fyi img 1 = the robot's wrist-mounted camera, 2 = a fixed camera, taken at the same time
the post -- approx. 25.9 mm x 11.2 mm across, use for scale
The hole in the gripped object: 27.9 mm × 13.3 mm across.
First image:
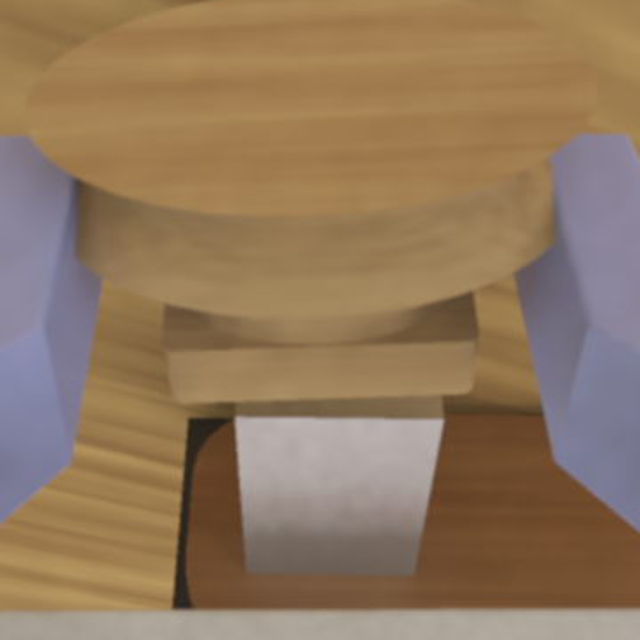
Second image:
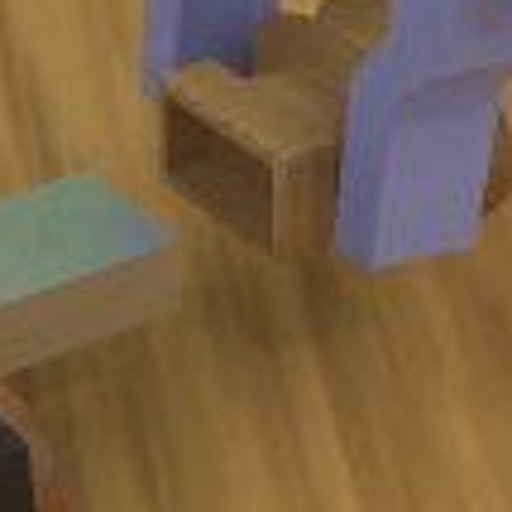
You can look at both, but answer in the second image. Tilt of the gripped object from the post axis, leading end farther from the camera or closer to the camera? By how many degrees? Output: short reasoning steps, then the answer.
Leading end at [217, 170]
20 mm back along its center line: [326, 131]
If it were straight, that would be at [330, 130]
The difference has a component of 3.9 px farther from the camera
At about 3.15 px/mm, that's 3.9 / 3.15 = 1.2 mm
Its tail end leans asin(1.2 / 20) = 3° that way, so its leading end points closer to the camera
Final answer: Closer, 3 degrees

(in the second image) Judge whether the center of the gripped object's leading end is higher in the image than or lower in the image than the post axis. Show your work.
Leading end at [217, 170], post at [134, 238]
Gap along the axis ≈ 16.3 mm
Pushed straight on, it lands at [123, 203]
Its miss has a component of 36.6 px up in the image
Scale that way ≈ 6.91 px/mm
Offset = 36.6 / 6.91 = 5.3 mm
Final answer: Higher

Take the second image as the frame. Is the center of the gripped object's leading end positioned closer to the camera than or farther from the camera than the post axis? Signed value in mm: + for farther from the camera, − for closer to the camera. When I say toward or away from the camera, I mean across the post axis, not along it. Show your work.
The second image: leading end at [217, 170], post at [134, 238]
The first image: leading end at [320, 334], post at [338, 380]
Let g be the gap along the axis, d the offset away from the second image's camera, and s the offset downward in the second image
s ≈ -5.3 mm
In the second image it looks 15.0 mm out along the axis: 0.91 g - 0.41 d = 15.0
In the first image it looks -2.4 mm across the axis (right is positive): -0.87 d + 0.5 s = -2.4
Solving: g = 16.4 mm, d = -0.3 mm
Final answer: -0.3

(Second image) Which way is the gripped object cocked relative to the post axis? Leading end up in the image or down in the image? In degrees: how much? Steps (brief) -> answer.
Leading end at [217, 170]
20 mm back along its center line: [326, 131]
If it were straight, that would be at [330, 130]
The difference has a component of 0.1 px down in the image
At about 6.72 px/mm, that's 0.1 / 6.72 = 0.0 mm
Its tail end leans asin(0.0 / 20) = 0° that way
Final answer: 0 degrees
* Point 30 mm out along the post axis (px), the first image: [347, 224]
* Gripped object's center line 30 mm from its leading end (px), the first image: [310, 137]
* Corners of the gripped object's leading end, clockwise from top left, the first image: [182, 279], [456, 269], [474, 395], [172, 405]
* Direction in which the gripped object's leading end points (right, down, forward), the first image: [0.06, 0.67, 0.74]
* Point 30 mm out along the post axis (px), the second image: [306, 177]
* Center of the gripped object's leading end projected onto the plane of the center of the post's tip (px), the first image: [318, 411]

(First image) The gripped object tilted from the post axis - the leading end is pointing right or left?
Right
